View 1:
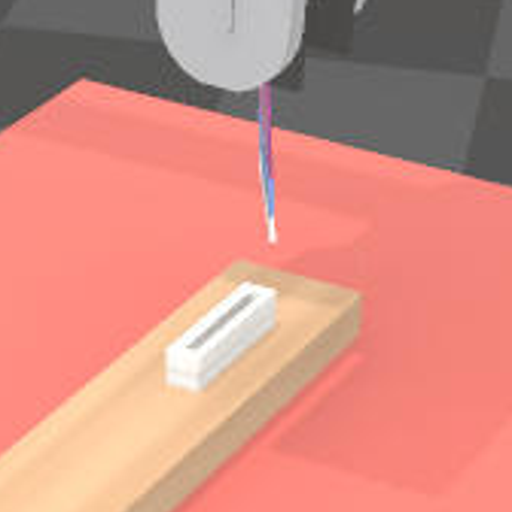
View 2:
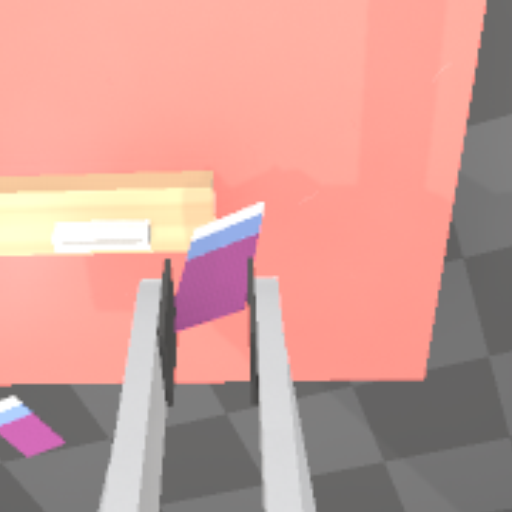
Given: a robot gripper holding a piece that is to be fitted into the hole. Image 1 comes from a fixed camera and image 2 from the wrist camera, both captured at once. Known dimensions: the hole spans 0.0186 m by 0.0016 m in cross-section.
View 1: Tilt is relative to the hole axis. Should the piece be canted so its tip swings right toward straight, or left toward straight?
Left
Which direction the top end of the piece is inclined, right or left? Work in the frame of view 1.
It is inclined to the left.
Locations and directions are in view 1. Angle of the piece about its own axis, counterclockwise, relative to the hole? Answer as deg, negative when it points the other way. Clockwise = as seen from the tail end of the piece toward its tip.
31
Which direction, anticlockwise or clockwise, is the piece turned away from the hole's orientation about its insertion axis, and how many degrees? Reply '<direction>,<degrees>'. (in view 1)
anticlockwise,31
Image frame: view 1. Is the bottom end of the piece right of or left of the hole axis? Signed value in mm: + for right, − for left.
5
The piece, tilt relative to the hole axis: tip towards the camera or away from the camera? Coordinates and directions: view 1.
Away
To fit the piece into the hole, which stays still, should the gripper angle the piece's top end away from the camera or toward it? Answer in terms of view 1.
Angle the top end 8 degrees away from the camera.
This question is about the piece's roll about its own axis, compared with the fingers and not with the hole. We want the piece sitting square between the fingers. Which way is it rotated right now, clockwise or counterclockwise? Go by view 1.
Right now it's rotated counterclockwise, by 31°.
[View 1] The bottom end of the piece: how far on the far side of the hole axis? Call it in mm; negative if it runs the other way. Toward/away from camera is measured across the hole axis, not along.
30
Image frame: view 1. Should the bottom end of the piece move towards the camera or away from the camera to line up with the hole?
Towards
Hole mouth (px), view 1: (222, 319)
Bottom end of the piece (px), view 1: (267, 205)
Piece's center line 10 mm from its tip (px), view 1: (265, 143)
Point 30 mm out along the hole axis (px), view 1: (233, 103)
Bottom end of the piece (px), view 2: (229, 216)
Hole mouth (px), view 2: (100, 243)
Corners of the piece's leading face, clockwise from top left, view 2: (195, 229), (262, 201), (264, 203), (196, 231)
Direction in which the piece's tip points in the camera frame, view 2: [0.19, -0.52, 0.83]
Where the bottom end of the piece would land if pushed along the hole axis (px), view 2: (228, 210)
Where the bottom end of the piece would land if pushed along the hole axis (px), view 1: (266, 219)
